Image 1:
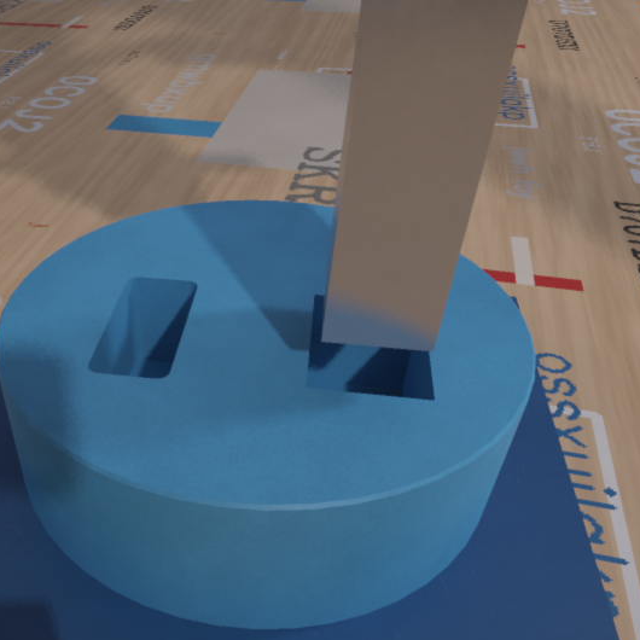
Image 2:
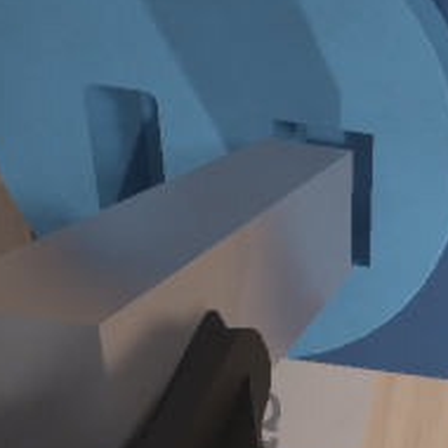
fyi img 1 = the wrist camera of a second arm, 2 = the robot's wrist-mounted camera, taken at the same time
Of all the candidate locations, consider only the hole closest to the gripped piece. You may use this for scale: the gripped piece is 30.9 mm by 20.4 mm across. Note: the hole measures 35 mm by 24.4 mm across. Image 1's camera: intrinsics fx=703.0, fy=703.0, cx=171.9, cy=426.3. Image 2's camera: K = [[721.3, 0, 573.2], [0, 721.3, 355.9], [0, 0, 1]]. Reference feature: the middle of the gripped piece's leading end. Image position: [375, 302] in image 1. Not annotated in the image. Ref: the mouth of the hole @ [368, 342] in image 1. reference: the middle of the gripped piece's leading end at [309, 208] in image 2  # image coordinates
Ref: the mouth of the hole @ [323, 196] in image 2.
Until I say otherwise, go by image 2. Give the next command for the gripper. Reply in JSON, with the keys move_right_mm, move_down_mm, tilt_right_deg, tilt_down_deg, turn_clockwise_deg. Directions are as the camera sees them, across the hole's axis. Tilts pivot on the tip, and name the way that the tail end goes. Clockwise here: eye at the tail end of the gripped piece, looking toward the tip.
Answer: {"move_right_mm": 0.3, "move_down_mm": -0.3, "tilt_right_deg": 0, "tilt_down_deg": 0, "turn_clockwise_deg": 0}
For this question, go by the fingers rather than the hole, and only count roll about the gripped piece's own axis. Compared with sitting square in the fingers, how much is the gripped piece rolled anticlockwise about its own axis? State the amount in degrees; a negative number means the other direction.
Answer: -9
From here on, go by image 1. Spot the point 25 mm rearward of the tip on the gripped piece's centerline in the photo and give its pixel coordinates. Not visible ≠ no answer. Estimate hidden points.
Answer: [398, 182]
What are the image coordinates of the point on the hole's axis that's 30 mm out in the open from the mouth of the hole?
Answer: [394, 208]
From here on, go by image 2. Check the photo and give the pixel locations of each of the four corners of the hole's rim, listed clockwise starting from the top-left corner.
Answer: [272, 118], [373, 134], [369, 267], [277, 254]
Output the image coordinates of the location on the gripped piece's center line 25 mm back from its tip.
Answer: [271, 238]
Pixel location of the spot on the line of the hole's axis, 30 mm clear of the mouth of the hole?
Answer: [281, 230]
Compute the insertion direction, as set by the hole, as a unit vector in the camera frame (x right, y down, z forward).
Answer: [0.00, -0.44, 0.90]
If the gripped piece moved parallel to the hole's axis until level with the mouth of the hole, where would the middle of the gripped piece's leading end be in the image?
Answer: [322, 197]
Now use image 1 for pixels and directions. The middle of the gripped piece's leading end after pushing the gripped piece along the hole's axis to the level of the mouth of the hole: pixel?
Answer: [367, 343]
